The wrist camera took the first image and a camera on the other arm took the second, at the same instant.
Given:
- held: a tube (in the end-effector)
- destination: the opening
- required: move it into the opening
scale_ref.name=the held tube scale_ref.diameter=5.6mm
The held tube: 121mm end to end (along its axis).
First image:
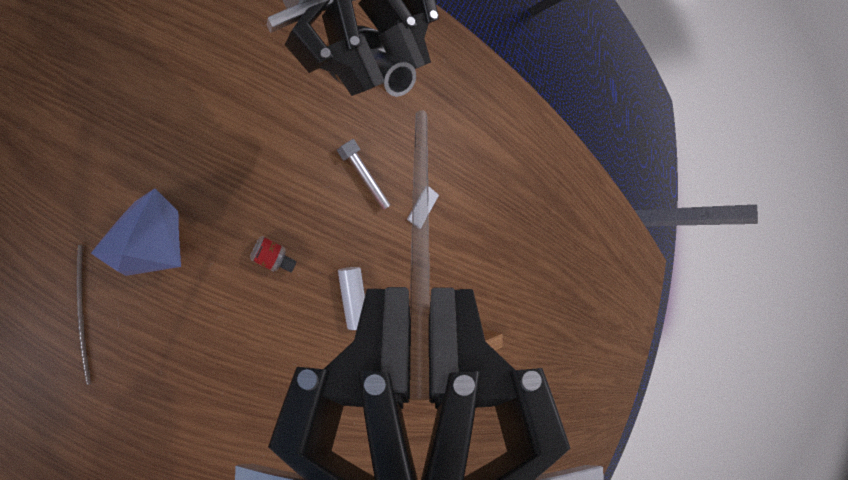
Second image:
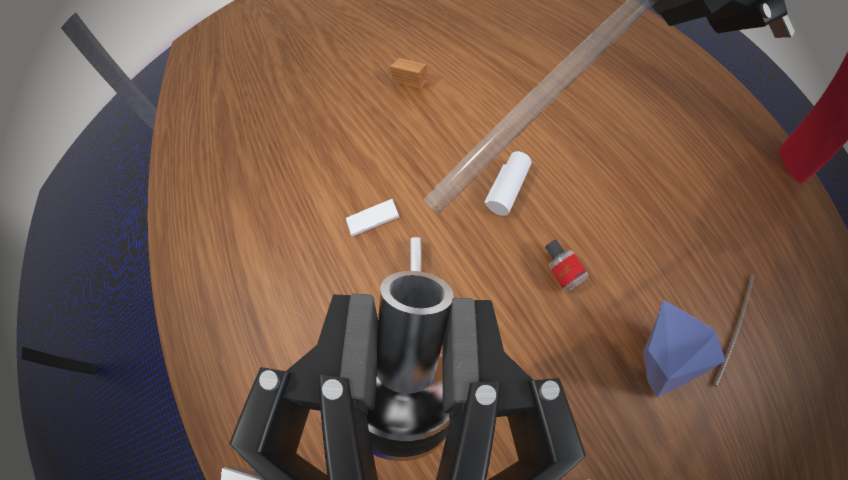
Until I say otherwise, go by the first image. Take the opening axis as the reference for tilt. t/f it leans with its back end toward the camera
true
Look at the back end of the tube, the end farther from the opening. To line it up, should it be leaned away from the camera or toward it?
Away
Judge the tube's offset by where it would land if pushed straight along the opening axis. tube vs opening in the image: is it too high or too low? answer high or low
low
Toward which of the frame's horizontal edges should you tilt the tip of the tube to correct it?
Toward the bottom edge
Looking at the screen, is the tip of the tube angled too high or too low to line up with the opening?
Too high
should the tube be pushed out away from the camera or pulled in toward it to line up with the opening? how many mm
pulled in toward the camera, 8.5 mm
